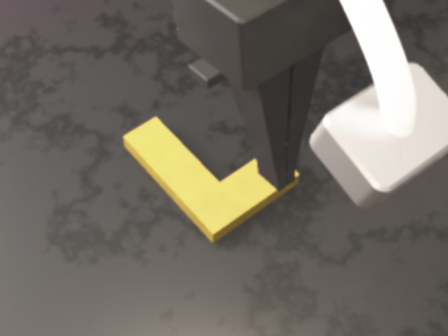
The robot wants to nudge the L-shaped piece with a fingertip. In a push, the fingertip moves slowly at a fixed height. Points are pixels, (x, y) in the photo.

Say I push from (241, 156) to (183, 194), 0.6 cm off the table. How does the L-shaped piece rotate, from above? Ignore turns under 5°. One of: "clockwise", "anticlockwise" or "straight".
straight
